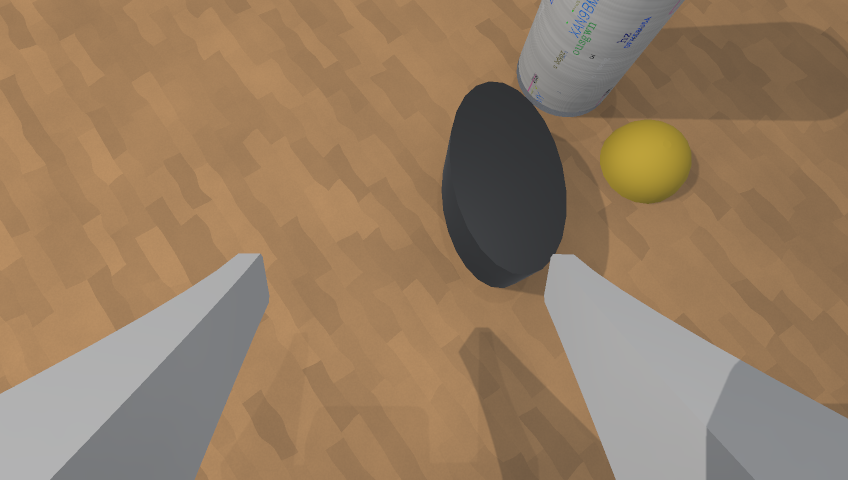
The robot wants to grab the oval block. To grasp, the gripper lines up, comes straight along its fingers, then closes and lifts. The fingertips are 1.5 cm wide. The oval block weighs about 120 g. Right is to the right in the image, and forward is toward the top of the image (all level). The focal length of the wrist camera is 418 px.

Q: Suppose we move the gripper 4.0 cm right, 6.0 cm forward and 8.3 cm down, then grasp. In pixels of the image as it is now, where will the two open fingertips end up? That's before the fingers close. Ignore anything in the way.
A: [413, 181] and [564, 182]

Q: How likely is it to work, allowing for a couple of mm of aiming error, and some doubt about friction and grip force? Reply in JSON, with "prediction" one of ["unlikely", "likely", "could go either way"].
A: {"prediction": "likely"}
